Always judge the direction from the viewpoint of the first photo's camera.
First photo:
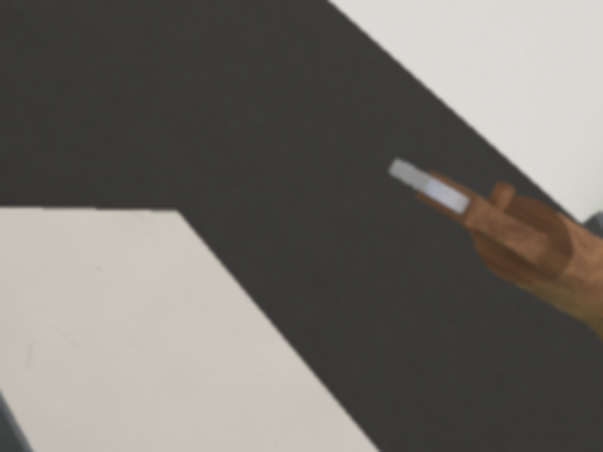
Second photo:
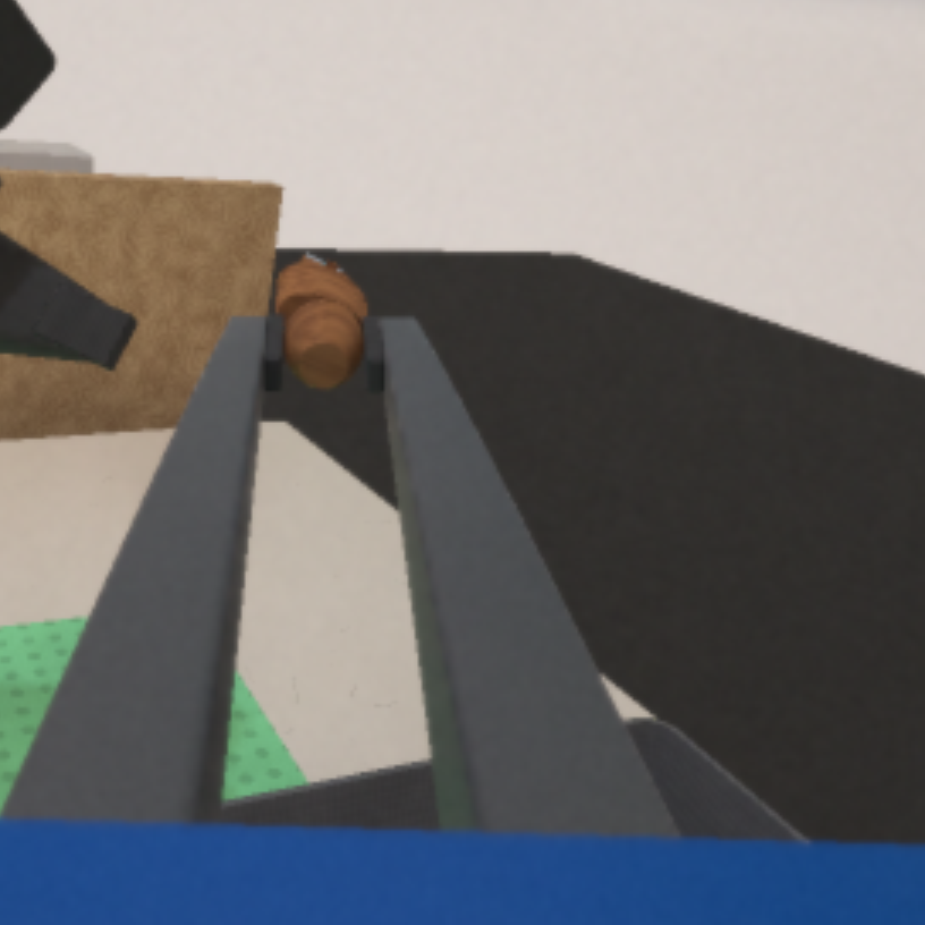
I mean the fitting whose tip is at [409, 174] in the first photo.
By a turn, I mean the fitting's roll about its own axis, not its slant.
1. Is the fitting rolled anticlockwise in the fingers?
yes

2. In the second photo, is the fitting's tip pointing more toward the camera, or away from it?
away
